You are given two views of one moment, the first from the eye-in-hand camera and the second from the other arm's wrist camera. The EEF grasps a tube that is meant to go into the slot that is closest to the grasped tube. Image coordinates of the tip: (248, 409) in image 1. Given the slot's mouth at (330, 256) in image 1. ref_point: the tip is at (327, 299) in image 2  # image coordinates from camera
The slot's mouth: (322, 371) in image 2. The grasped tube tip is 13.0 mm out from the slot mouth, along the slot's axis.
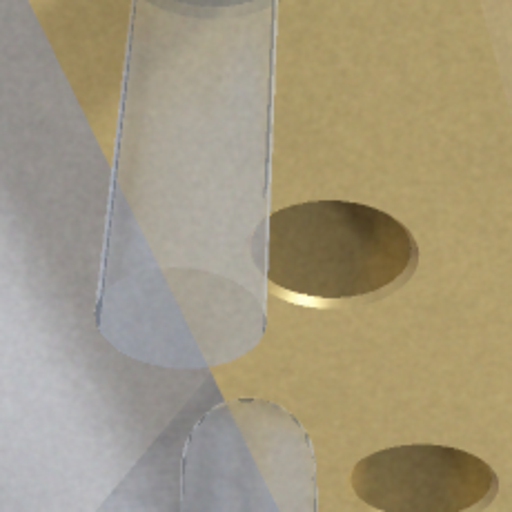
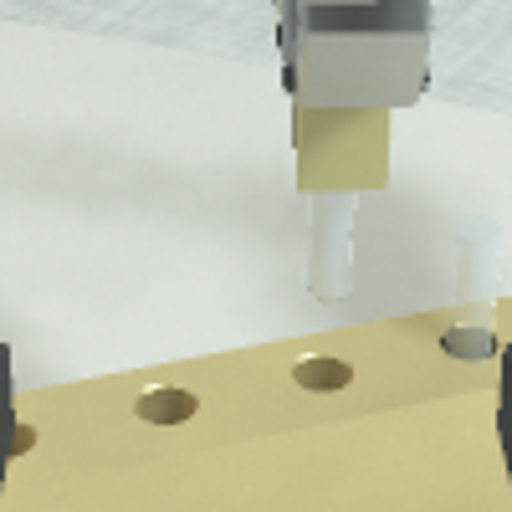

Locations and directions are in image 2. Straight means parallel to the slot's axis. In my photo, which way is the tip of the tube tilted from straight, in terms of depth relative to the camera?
Away from the camera
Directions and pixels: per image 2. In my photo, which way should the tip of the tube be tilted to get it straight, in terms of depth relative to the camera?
Toward the camera
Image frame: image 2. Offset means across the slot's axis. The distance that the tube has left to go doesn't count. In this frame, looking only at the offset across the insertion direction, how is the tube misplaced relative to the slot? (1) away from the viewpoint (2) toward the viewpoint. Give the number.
1
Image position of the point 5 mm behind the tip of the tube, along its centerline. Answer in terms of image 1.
(248, 479)
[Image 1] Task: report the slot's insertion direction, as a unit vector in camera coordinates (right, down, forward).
[0.03, -0.67, 0.75]
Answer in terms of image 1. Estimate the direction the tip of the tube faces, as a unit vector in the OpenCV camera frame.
[-0.01, -0.66, 0.75]
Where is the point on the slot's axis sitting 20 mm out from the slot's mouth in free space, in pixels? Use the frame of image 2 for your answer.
(324, 284)
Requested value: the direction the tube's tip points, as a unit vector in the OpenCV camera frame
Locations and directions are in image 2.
[0.00, 0.74, 0.67]
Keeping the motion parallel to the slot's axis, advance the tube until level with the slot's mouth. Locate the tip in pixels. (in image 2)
(325, 355)
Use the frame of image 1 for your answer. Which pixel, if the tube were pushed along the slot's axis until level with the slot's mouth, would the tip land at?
(255, 243)
